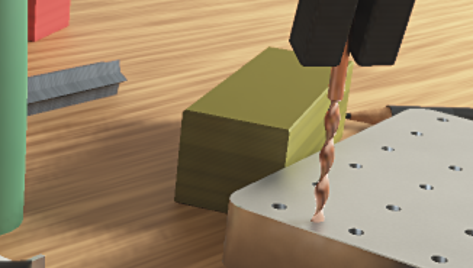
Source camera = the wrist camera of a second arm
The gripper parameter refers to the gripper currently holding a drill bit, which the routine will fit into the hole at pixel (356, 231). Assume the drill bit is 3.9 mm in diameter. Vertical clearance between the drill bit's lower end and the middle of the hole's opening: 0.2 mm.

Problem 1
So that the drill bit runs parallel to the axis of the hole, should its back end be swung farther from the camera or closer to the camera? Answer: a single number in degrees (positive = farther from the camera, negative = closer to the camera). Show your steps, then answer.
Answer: If it were straight, the drill bit would be seen about 68° from end-on
It's seen about 64° from end-on
Its back end leans 68 - 64 = 4° closer to the camera, so its lower end points farther from the camera
So: 4
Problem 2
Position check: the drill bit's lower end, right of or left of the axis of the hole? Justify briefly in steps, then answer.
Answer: Lower end at [317, 220], hole at [356, 231]
Gap along the axis ≈ 0.2 mm
Pushed straight in, it lands at [317, 221]
Its miss has a component of 40.0 px left
Scale that way ≈ 3.95 px/mm
Offset = 40.0 / 3.95 = 10.1 mm
So: left
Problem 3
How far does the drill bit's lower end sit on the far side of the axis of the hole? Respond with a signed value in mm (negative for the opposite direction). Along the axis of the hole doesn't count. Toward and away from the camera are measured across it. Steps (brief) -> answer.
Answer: Lower end at [317, 220], hole at [356, 231]
Gap along the axis ≈ 0.2 mm
Pushed straight in, it lands at [317, 221]
Its miss has a component of 4.3 px farther from the camera
Scale that way ≈ 1.49 px/mm
Offset = 4.3 / 1.49 = 2.9 mm
So: 2.9
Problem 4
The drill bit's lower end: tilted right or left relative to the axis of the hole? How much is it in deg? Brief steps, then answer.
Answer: Lower end at [317, 220]
30 mm back along its center line: [333, 111]
If it were straight, that would be at [334, 108]
The difference has a component of 0.5 px left
At about 4.1 px/mm, that's 0.5 / 4.1 = 0.1 mm
Its back end leans asin(0.1 / 30) = 0° that way
So: 0°
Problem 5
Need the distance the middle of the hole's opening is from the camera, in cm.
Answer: 27.9 cm
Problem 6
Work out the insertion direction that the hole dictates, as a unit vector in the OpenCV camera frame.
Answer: [-0.10, 0.92, 0.38]
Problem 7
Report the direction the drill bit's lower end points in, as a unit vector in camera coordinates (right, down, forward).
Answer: [-0.09, 0.89, 0.45]
